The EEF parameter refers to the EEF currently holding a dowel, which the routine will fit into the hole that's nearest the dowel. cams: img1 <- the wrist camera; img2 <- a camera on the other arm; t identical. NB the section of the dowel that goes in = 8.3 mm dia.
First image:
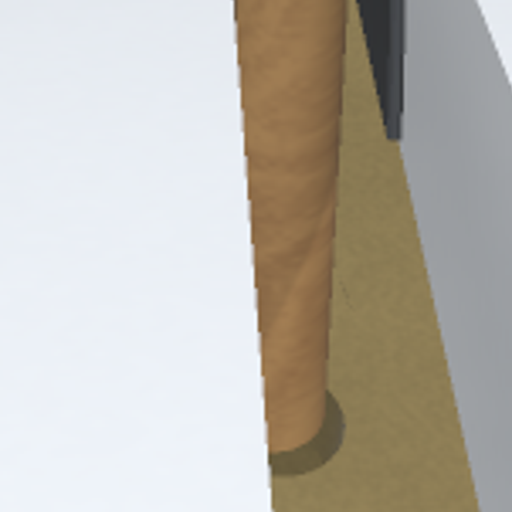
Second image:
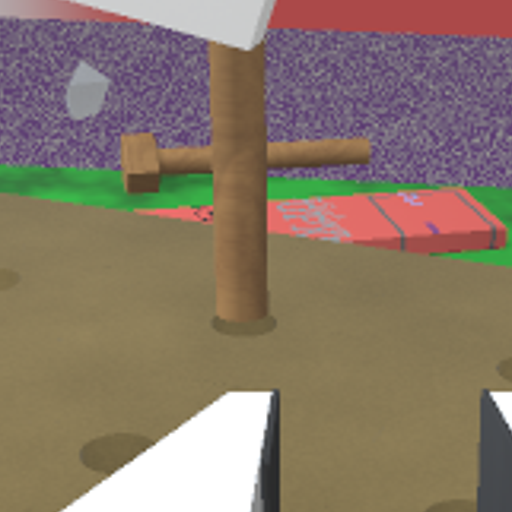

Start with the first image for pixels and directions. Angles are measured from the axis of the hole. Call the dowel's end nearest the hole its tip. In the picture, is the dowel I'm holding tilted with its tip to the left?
No
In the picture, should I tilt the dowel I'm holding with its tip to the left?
Yes
